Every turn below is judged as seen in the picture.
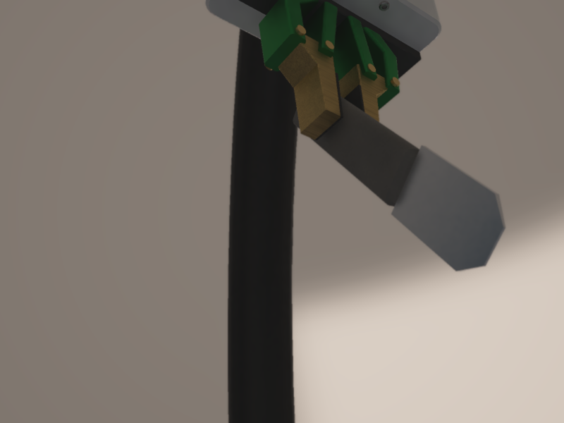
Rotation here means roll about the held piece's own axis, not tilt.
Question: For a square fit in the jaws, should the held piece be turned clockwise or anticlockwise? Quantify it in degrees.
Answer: 9° clockwise
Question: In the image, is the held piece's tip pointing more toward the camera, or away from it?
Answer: toward
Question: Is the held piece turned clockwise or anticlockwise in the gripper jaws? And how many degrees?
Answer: 9° anticlockwise
